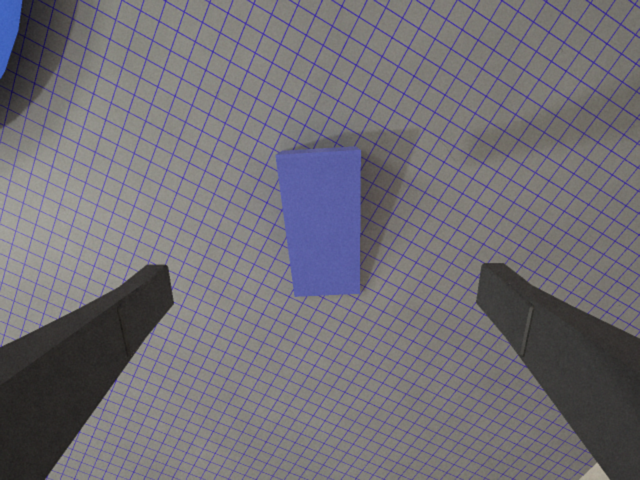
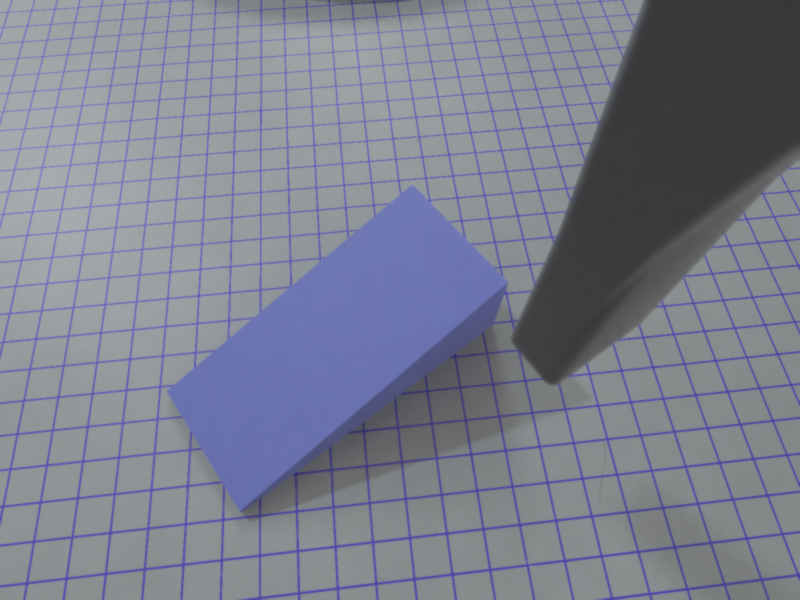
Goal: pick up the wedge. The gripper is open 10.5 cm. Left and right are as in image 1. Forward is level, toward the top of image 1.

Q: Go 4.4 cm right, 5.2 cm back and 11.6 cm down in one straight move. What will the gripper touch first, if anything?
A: The wedge
